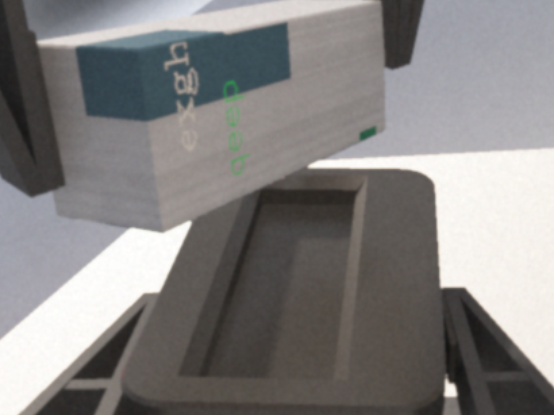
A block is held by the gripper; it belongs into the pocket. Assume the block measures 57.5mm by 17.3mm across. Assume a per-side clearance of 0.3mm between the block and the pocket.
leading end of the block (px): [245, 167]
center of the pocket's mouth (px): [290, 257]
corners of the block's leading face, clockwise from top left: [57, 217], [299, 123], [385, 131], [163, 235]
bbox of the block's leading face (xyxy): [57, 123, 385, 235]
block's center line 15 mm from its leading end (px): [236, 63]
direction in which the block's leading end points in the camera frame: [0.03, 0.90, 0.43]
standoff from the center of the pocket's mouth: 15.1 mm
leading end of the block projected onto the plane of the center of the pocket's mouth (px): [254, 256]

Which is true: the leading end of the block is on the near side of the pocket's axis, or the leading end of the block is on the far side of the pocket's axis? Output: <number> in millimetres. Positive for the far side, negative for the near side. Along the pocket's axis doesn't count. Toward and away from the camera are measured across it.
1.1

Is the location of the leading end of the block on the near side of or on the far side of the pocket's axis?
far side

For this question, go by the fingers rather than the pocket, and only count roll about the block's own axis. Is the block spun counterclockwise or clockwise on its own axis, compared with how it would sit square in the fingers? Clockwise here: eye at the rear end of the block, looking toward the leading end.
counterclockwise

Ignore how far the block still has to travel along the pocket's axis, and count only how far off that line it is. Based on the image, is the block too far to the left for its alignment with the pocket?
Yes

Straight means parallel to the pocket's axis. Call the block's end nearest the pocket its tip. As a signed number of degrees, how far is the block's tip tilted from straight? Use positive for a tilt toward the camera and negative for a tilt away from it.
+9°

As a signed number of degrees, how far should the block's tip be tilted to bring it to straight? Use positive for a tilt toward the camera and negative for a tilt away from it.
-9°

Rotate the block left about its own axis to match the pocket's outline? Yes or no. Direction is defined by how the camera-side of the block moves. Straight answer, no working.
no

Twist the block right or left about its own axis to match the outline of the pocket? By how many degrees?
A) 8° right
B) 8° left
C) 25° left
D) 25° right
D
